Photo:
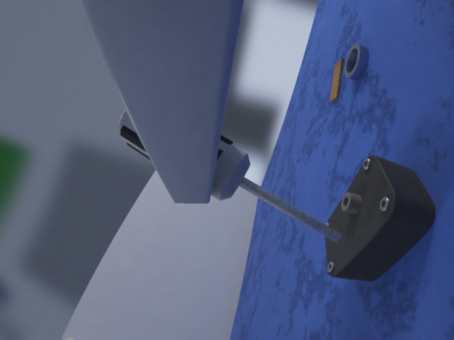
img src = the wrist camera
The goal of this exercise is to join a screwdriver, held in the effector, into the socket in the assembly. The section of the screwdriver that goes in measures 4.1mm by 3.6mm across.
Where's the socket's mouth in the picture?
(345, 201)

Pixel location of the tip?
(339, 238)

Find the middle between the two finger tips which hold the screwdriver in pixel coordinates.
(195, 166)

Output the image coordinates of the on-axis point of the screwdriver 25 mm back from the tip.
(288, 208)

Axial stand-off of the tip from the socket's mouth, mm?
2.5 mm

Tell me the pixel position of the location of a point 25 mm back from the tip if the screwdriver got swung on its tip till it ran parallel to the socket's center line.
(282, 226)

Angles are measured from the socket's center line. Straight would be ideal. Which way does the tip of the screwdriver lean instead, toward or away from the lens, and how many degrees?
Toward the lens, 3°

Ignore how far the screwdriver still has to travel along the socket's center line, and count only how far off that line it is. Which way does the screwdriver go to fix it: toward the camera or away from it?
Away from the camera, 7.8 mm.

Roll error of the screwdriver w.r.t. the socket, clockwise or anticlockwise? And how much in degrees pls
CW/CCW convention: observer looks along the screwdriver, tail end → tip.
Hard to tell from this view: somewhere between 25° clockwise and 20° anticlockwise. I'd look again from closer, or from another side.

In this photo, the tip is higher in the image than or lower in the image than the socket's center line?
lower

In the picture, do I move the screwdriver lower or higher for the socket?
Move it higher in the picture.

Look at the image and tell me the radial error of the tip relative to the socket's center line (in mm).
17.4
